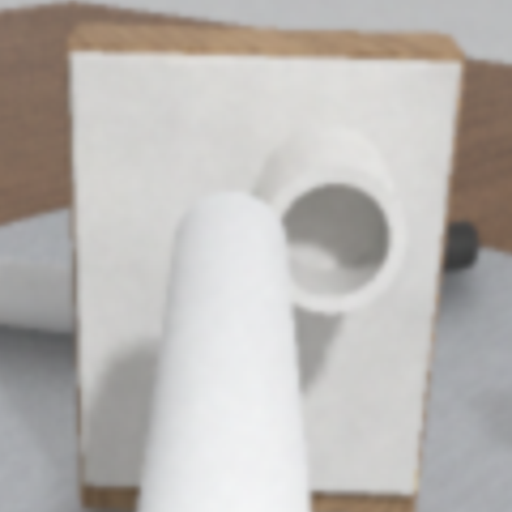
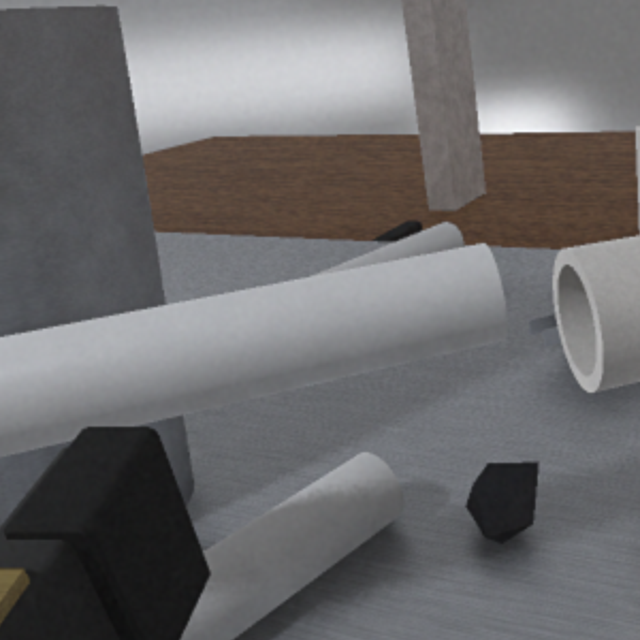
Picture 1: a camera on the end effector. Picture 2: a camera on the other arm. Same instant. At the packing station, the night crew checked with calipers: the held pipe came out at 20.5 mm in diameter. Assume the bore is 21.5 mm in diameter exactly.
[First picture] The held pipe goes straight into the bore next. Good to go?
No. Shift the held pipe 19 mm right and 4 mm away from the camera. Then push it straight in.

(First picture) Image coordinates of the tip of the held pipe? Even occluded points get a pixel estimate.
(229, 249)

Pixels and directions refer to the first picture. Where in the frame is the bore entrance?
(333, 241)

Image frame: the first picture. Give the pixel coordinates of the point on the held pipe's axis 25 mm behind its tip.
(228, 297)

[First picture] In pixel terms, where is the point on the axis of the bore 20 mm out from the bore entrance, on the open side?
(339, 273)

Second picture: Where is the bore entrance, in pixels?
(576, 320)

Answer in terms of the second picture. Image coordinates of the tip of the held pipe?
(493, 291)

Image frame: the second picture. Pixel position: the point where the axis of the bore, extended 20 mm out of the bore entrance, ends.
(472, 341)

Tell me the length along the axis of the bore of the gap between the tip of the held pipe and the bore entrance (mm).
11

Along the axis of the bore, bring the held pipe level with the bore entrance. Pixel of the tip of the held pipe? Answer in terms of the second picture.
(544, 282)

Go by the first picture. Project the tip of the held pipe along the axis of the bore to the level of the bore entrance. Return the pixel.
(230, 232)

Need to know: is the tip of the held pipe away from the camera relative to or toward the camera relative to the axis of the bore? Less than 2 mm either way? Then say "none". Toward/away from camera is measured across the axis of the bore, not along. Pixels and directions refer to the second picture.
Away

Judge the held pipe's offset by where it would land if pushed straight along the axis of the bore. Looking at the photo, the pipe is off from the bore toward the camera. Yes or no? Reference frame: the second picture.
No
